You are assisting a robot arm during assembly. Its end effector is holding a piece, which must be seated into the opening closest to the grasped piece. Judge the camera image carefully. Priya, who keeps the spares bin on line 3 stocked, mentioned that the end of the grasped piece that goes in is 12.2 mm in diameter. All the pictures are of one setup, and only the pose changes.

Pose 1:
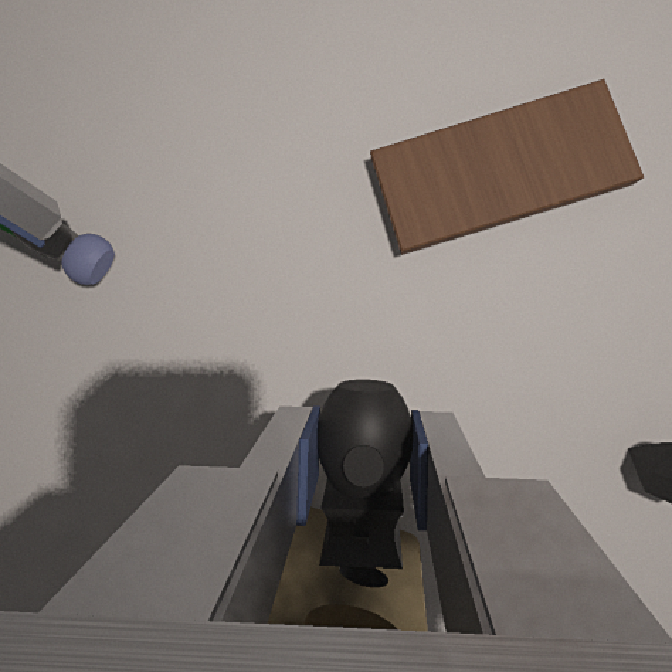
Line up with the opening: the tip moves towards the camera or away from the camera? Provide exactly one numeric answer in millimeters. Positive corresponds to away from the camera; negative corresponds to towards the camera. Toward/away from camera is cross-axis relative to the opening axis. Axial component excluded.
-1

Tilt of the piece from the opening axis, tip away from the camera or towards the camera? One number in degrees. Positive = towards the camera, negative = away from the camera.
-7.5

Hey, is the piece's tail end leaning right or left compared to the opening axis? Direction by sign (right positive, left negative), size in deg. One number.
-9.8

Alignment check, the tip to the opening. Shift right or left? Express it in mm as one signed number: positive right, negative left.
1
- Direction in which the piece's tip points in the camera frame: [-0.03, 1.00, -0.04]

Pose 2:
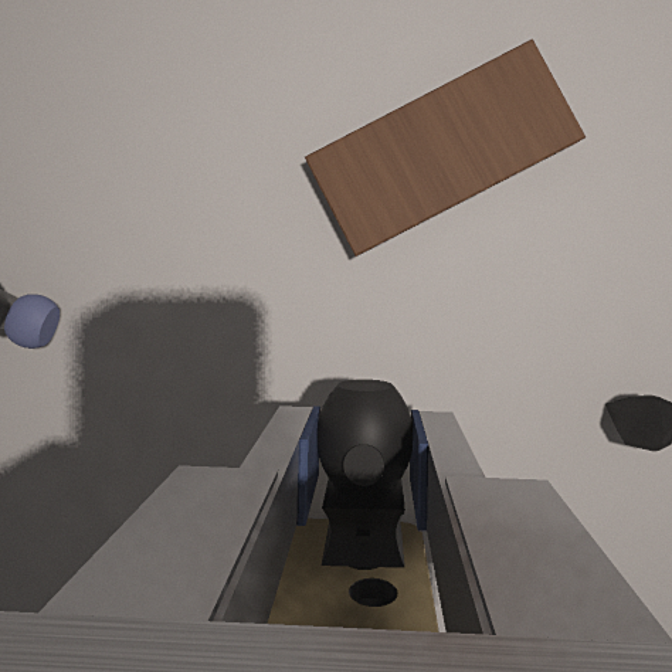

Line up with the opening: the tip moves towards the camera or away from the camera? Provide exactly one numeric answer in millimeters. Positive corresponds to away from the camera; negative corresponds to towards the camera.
3

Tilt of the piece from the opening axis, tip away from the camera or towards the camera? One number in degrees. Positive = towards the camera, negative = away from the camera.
0.5

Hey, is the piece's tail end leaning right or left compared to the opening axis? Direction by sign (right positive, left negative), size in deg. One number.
-0.8

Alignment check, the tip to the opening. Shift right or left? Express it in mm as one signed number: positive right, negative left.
3
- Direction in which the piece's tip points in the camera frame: [-0.01, 1.00, -0.05]

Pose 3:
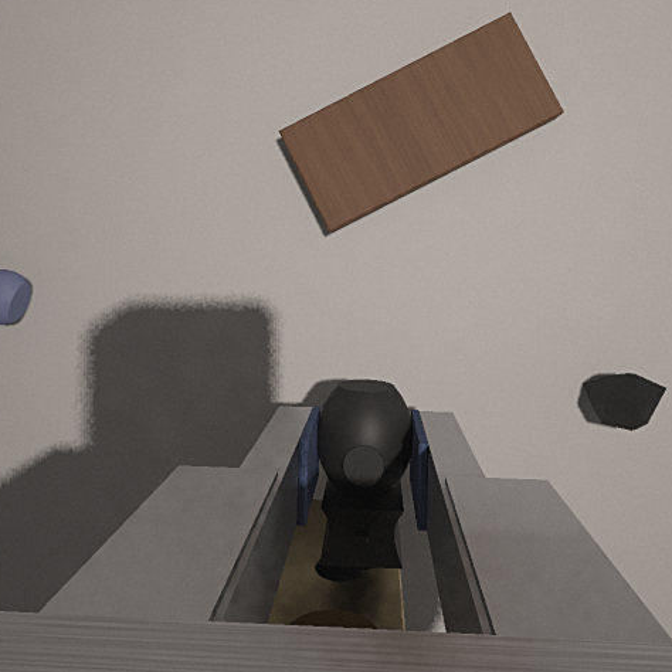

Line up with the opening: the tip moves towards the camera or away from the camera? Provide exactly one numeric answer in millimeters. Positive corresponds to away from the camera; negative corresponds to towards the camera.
0

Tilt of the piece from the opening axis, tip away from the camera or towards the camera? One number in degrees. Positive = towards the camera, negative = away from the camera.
0.1

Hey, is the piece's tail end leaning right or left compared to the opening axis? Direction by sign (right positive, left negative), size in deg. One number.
0.1

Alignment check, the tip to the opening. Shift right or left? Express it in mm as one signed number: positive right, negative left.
-6
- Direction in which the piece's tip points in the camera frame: [-0.03, 1.00, -0.04]

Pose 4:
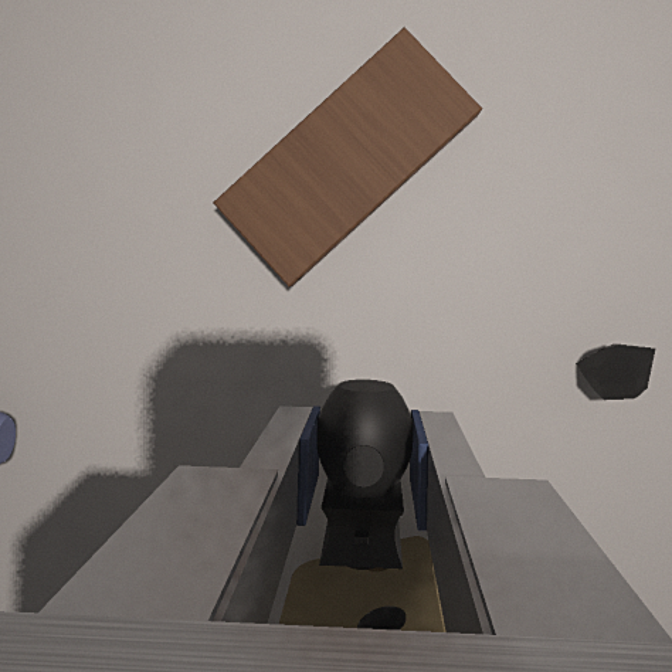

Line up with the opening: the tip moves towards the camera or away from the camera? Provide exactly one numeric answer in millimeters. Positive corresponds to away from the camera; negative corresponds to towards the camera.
-2

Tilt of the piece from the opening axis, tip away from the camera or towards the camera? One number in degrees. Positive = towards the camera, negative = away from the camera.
-2.8

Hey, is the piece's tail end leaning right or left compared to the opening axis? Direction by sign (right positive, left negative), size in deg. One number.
15.3

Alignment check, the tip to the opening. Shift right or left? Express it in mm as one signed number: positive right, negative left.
1
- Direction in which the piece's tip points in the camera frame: [-0.03, 1.00, -0.04]

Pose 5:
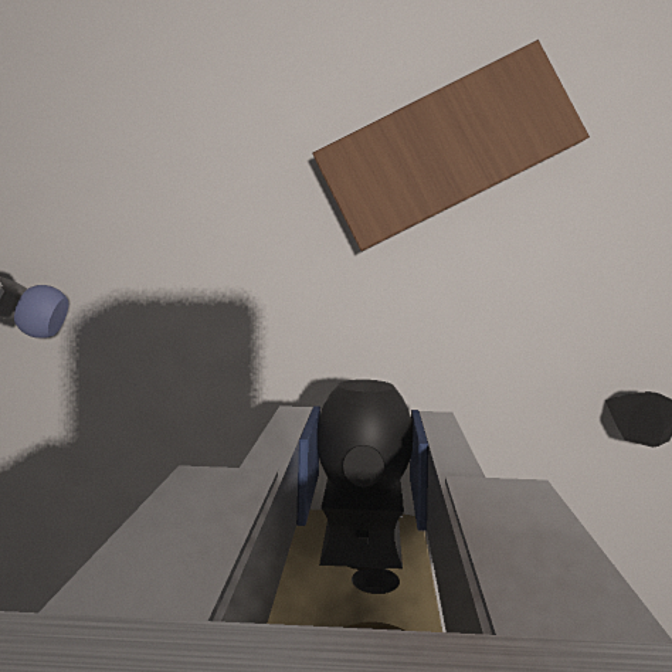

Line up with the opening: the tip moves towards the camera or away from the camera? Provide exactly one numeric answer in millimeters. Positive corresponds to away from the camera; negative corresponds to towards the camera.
5

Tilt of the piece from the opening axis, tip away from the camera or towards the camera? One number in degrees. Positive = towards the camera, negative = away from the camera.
-0.2

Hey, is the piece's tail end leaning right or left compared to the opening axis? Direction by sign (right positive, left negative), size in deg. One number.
-0.5

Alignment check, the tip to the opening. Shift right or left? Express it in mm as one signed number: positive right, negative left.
4
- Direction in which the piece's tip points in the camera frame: [-0.03, 1.00, -0.04]
